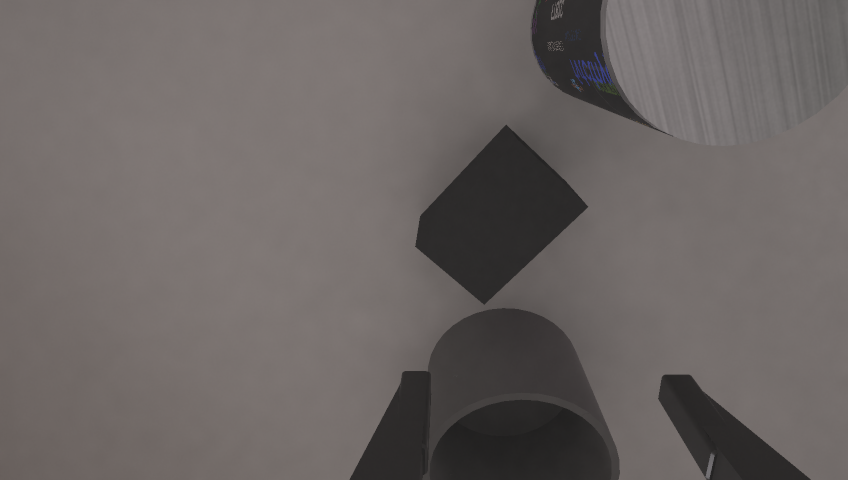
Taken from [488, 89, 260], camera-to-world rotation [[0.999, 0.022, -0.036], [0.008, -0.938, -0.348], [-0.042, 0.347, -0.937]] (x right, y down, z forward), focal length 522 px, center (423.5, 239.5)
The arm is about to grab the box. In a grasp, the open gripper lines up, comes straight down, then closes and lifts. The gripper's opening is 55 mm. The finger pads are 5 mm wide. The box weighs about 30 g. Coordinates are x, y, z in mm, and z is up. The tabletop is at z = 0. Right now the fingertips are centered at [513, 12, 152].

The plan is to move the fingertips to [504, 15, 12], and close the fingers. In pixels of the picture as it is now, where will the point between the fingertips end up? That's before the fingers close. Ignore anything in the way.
[477, 206]

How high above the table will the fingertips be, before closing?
12 mm

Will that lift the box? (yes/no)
no
